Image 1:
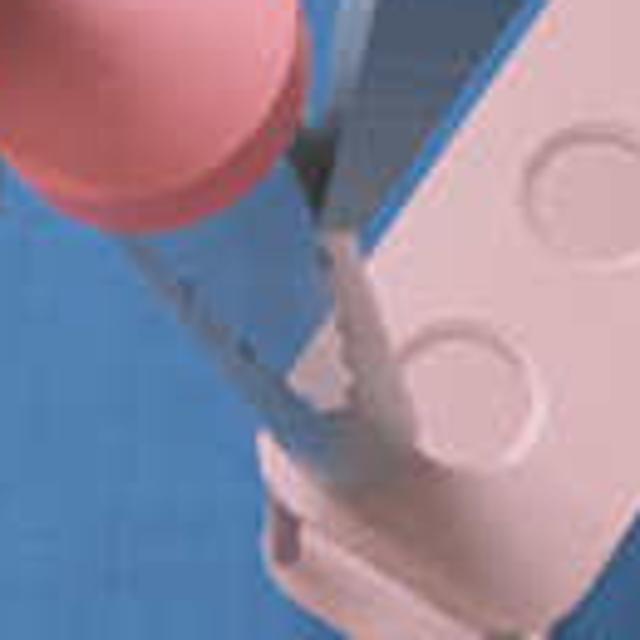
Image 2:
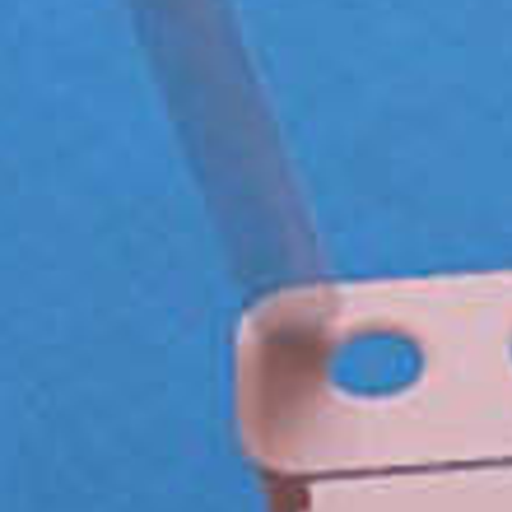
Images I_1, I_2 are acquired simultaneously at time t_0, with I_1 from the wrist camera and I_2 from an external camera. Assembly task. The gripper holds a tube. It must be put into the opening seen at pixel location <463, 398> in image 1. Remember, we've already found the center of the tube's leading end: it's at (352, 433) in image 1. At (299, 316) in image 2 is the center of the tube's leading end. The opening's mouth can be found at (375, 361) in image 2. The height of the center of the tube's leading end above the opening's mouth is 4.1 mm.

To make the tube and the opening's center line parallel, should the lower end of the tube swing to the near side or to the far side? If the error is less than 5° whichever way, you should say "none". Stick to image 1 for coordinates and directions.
Near side

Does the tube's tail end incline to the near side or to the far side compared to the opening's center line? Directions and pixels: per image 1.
Near side

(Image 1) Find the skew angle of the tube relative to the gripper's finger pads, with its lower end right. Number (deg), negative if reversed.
14

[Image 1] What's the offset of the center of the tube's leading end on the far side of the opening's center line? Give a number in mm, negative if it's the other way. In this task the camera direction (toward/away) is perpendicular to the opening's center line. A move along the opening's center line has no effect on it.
-8.9

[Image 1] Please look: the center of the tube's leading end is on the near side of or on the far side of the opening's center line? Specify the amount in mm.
8.9 mm to the near side

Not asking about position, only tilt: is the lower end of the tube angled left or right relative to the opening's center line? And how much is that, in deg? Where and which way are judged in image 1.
7° right
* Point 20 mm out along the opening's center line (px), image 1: (481, 340)
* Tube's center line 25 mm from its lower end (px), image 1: (325, 386)
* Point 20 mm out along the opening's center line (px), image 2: (364, 277)
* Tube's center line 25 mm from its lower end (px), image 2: (257, 206)
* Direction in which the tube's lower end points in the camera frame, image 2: [0.17, 0.65, 0.74]
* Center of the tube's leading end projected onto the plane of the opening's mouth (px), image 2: (301, 333)
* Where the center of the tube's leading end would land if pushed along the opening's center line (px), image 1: (351, 443)

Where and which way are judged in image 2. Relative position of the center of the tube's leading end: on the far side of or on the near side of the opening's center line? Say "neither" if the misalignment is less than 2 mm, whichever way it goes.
Far side

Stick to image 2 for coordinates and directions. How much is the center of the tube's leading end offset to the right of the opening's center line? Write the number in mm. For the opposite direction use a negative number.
-12.1
